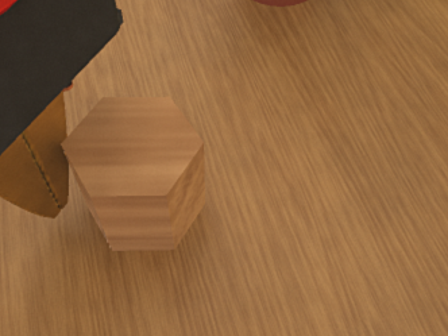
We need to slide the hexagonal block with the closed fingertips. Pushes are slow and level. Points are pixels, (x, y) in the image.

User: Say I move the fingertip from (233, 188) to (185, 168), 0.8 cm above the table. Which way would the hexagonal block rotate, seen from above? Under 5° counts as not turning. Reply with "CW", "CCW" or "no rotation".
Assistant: CCW
